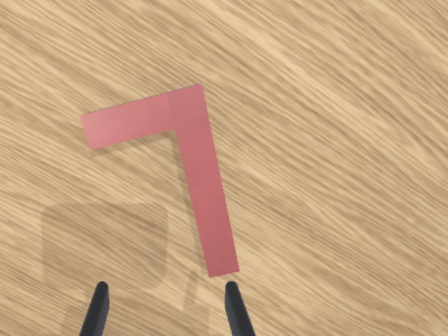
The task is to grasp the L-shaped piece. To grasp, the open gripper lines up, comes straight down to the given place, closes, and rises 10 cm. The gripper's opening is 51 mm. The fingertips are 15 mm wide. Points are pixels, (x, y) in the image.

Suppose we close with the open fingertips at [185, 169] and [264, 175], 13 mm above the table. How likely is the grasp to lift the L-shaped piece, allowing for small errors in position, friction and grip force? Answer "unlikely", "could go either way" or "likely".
unlikely
